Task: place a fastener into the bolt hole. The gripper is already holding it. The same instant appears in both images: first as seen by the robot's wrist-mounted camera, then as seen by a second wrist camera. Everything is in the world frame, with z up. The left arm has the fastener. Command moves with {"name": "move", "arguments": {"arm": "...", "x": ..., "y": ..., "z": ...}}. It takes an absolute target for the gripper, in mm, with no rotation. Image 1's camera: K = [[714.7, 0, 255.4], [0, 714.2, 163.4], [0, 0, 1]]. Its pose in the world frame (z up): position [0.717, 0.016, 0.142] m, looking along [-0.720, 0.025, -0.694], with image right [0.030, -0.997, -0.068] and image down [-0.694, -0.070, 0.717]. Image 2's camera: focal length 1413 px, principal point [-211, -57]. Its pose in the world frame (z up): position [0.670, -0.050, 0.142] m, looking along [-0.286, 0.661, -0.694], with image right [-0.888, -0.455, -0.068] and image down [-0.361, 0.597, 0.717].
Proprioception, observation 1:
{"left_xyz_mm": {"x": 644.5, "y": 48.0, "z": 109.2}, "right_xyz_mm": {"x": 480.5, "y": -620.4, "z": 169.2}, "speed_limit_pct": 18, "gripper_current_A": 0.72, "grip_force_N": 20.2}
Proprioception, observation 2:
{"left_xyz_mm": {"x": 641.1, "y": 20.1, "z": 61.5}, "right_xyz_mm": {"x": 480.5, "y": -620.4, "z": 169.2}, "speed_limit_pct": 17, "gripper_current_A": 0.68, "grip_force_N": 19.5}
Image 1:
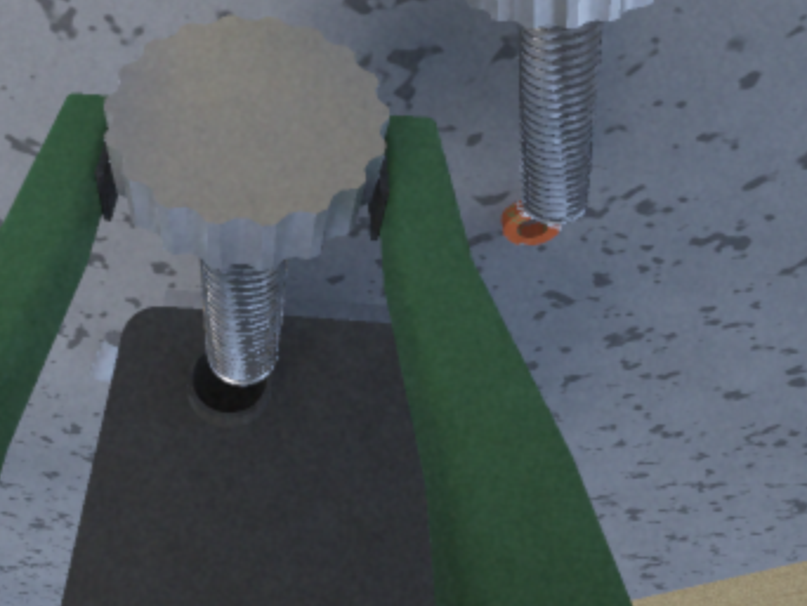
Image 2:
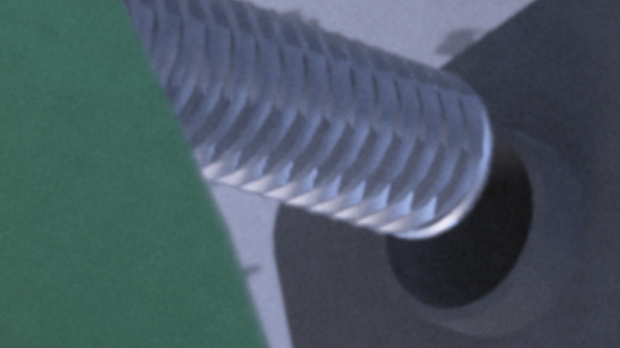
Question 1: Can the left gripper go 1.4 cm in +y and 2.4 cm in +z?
{"name": "move", "arguments": {"arm": "left", "x": 641.1, "y": 34.1, "z": 85.5}}

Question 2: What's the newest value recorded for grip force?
19.5 N

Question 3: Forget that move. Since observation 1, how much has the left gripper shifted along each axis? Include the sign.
{"x": -3.4, "y": -27.9, "z": -47.7}

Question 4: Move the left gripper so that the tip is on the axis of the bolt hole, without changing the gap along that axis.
{"name": "move", "arguments": {"arm": "left", "x": 641.1, "y": 22.6, "z": 65.1}}
